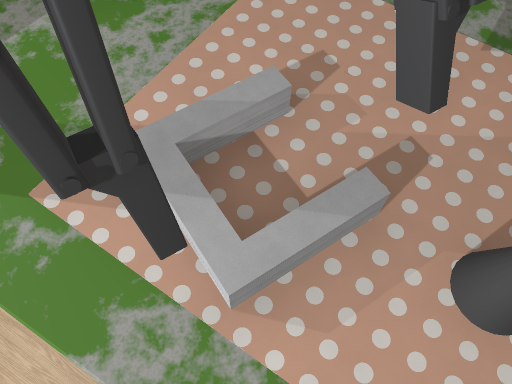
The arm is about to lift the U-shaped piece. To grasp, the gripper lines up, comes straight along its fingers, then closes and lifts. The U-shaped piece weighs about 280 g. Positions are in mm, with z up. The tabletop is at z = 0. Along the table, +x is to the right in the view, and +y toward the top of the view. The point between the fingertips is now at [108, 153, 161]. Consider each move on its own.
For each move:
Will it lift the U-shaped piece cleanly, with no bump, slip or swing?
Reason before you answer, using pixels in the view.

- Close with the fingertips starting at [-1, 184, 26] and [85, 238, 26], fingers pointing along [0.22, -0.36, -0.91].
Open fingertips: [115, 232] and [246, 165]
Their height above the table: 26 mm
Way in: clear.
The fingers overlap it by 13 mm from their tips.
Width at the pads: 25 mm
Once gripped, the pads press on it head-on.
Weight: about 280 g
Center of mass: [239, 183]
The pads can hold that.
Answer: Yes

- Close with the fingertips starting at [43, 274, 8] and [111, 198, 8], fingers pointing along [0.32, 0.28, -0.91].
Open fingertips: [194, 138] and [281, 225]
Their height above the table: 8 mm
Way in: a finger hits the U-shaped piece at [261, 229].
Answer: No

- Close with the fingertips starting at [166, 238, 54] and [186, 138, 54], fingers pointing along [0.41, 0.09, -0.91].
Open fingertips: [364, 145] and [421, 290]
Their height above the table: 54 mm
Way in: clear.
Between the pads: nothing. They close 18 mm short of it.
Answer: No

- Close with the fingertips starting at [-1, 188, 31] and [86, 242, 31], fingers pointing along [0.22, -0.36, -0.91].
Open fingertips: [114, 224] and [246, 157]
Their height above the table: 31 mm
Way in: clear.
The fingers overlap it by 8 mm from their tips.
Width at the pads: 25 mm
Once gripped, the pads press on it head-on.
Weight: about 280 g
Center of mass: [239, 183]
The pads can hold that.
Answer: Yes

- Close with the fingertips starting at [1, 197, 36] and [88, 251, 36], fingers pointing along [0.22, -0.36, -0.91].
Open fingertips: [118, 208] and [249, 143]
Their height above the table: 36 mm
Way in: clear.
The fingers overlap it by 2 mm from their tips.
Width at the pads: 25 mm
Once gripped, the pads press on it head-on.
Weight: about 280 g
Center of mass: [239, 183]
The pads can hold that.
Answer: Yes

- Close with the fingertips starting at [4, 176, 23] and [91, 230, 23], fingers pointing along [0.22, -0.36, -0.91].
Open fingertips: [122, 245] and [253, 177]
Their height above the table: 23 mm
Way in: clear.
The fingers overlap it by 17 mm from their tips.
Width at the pads: 25 mm
Once gripped, the pads press on it head-on.
Weight: about 280 g
Center of mass: [239, 183]
The pads can hold that.
Answer: Yes

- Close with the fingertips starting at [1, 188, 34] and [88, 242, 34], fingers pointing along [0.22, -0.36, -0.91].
Open fingertips: [116, 222] and [249, 155]
Their height above the table: 34 mm
Way in: clear.
The fingers overlap it by 4 mm from their tips.
Width at the pads: 25 mm
Once gripped, the pads press on it head-on.
Weight: about 280 g
Center of mass: [239, 183]
The pads can hold that.
Answer: Yes

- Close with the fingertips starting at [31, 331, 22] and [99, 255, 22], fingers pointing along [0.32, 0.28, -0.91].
Open fingertips: [182, 74] and [264, 150]
Their height above the table: 22 mm
Way in: clear.
The fingers overlap it by 17 mm from their tips.
Width at the pads: 28 mm
Once gripped, the pads press on it about 5° from head-on.
Weight: about 280 g
Center of mass: [239, 183]
The pads can hold that.
Answer: Yes
